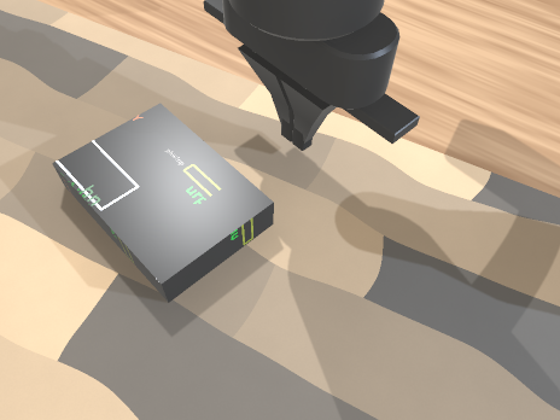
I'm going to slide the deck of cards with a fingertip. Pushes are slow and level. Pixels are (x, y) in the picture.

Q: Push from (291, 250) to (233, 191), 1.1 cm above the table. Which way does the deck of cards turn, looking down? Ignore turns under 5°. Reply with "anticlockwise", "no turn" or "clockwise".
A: anticlockwise
